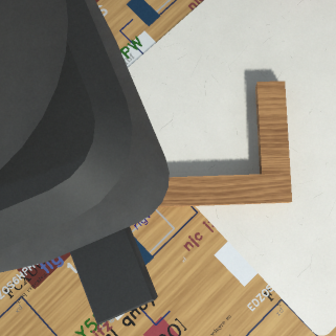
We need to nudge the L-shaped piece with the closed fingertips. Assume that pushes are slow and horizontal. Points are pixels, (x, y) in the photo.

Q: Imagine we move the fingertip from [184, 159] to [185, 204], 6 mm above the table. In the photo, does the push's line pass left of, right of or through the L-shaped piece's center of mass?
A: Left of it

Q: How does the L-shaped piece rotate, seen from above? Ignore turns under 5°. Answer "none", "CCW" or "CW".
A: CCW
